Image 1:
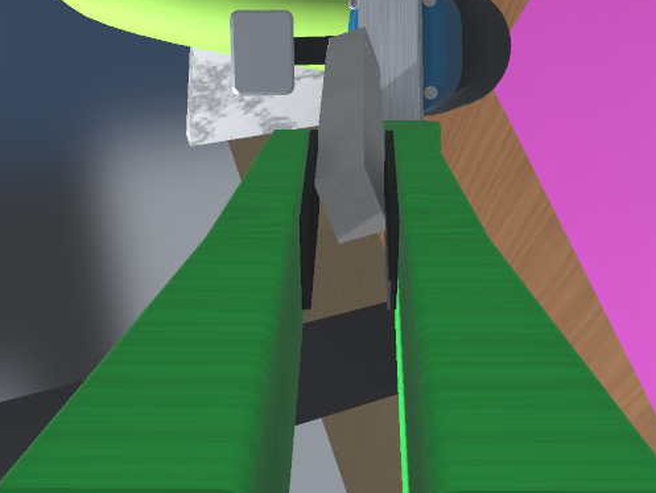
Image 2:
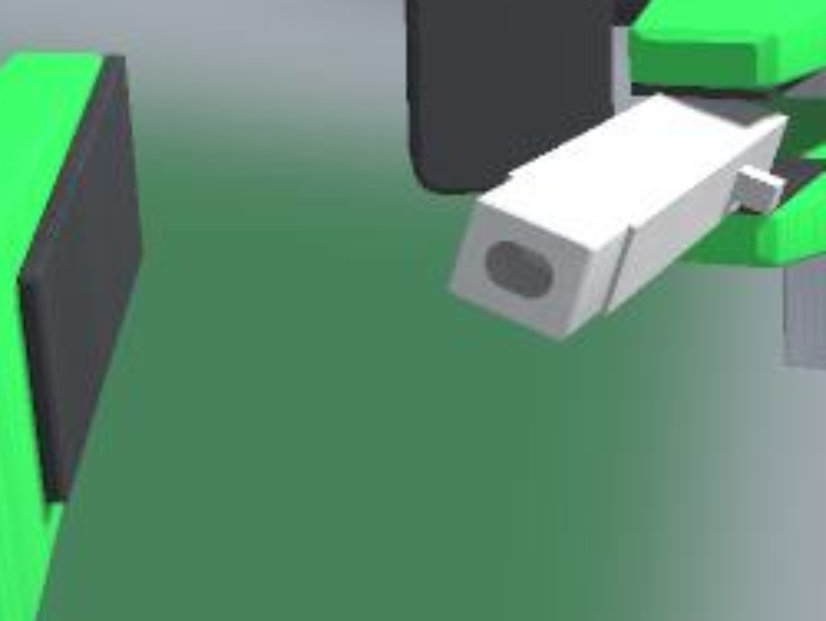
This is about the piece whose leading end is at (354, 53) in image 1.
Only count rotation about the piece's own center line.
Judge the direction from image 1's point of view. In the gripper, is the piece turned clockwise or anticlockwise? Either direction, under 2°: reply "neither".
Anticlockwise
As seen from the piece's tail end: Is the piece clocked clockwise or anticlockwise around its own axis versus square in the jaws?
Anticlockwise
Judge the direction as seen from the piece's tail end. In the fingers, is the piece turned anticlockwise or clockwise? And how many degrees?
19° anticlockwise
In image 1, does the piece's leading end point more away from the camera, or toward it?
Away
